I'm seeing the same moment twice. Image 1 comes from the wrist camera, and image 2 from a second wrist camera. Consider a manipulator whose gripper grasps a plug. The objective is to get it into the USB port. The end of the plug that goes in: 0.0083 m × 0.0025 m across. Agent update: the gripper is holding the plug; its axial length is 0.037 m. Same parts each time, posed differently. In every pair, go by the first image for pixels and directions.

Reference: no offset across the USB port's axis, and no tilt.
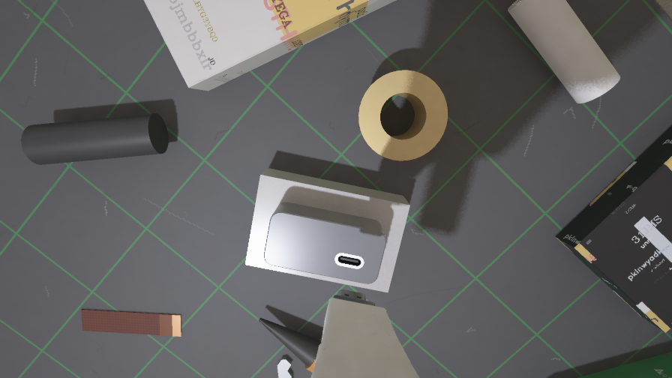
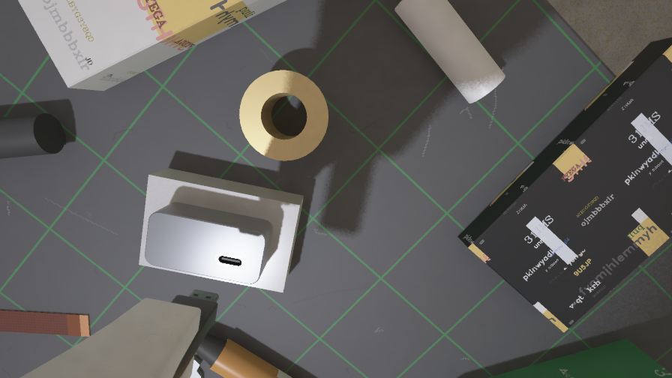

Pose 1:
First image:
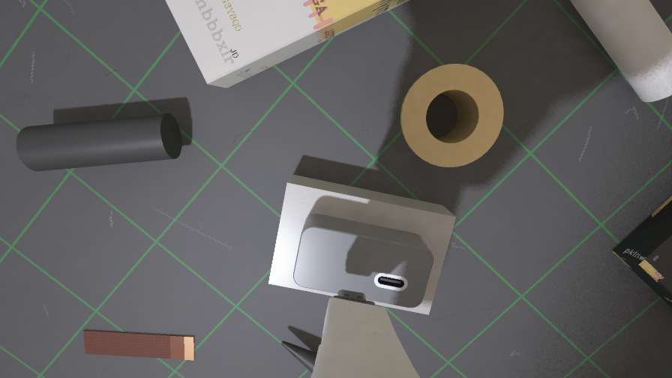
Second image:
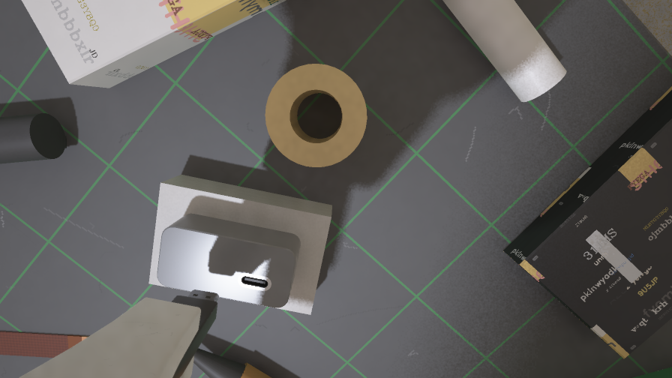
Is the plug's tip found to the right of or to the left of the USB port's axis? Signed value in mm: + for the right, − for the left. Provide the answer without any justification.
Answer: -12.6

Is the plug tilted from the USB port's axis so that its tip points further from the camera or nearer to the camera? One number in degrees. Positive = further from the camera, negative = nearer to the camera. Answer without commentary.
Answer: 0

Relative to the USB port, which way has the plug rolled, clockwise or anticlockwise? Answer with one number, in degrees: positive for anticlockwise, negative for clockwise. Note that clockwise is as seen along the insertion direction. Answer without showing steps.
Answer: +2
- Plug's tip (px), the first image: (351,294)
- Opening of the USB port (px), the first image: (390,281)
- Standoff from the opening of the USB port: 8.5 mm
